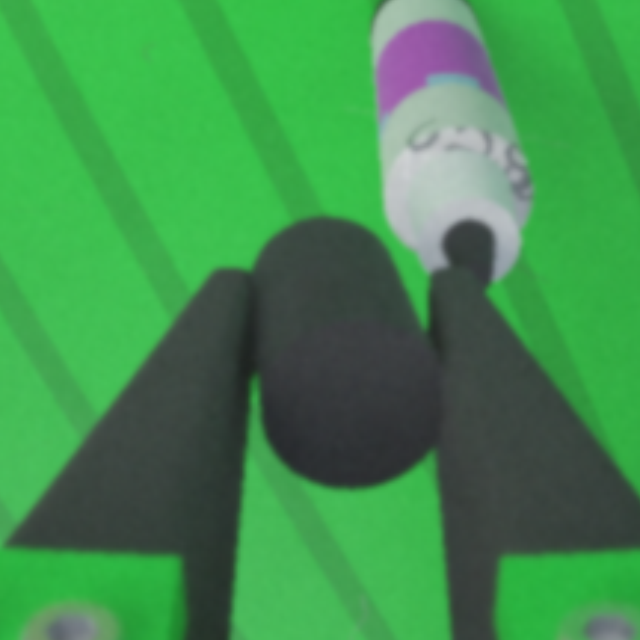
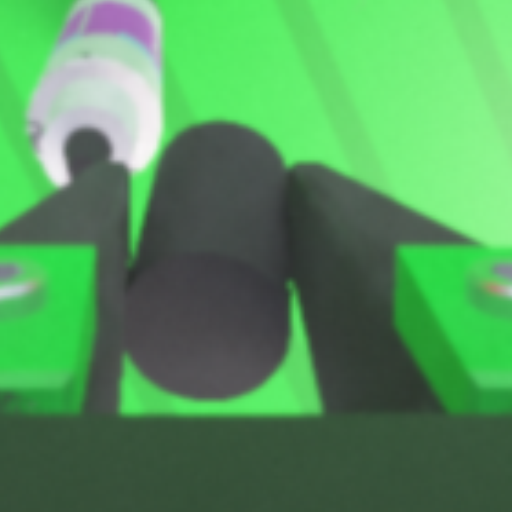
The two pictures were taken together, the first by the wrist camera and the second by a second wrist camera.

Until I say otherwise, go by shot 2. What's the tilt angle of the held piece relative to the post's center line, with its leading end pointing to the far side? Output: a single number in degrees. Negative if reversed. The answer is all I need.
-8

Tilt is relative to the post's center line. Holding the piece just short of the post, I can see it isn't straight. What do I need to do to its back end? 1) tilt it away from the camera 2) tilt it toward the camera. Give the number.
2

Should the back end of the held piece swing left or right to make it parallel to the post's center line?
right

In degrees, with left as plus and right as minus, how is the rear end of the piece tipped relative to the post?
+5°
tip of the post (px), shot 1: [476, 278]
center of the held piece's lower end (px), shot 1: [323, 286]
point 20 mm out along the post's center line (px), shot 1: [496, 377]
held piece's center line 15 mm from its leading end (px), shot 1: [337, 340]
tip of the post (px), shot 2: [83, 171]
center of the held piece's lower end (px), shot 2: [221, 181]
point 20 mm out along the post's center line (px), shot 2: [69, 234]
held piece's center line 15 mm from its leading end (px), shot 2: [214, 247]
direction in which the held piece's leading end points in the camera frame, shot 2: [0.10, -0.31, 0.94]
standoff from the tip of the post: 2.5 mm
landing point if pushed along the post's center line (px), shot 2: [220, 174]
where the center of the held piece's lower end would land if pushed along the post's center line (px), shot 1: [323, 275]

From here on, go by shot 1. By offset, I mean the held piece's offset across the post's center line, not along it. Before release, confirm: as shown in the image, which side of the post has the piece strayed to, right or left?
Left

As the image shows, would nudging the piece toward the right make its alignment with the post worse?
No
